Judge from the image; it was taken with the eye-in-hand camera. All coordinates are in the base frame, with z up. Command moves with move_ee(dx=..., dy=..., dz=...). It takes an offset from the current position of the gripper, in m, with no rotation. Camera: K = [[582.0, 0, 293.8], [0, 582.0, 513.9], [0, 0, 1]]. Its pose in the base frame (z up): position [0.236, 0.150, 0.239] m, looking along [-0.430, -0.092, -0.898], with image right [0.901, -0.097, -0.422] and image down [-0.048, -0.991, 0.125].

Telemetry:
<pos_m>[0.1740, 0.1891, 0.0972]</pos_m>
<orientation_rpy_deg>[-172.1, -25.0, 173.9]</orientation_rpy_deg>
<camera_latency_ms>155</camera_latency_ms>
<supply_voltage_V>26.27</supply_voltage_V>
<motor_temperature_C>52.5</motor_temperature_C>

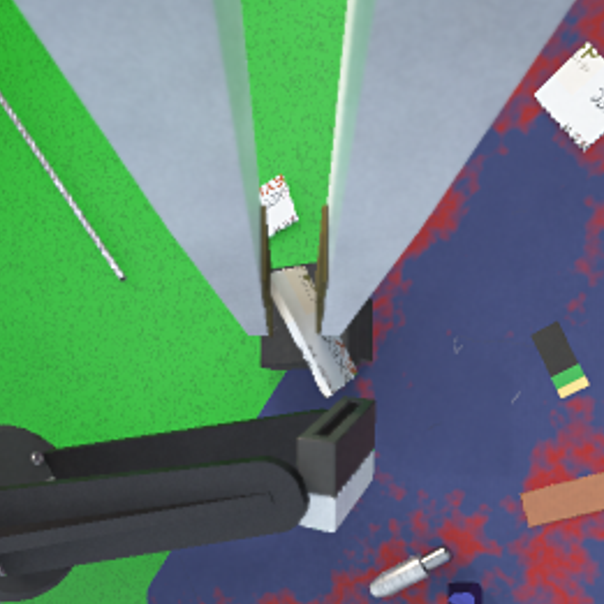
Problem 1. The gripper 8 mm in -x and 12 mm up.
move_ee(dx=-0.0080, dy=0.0000, dz=0.0120)
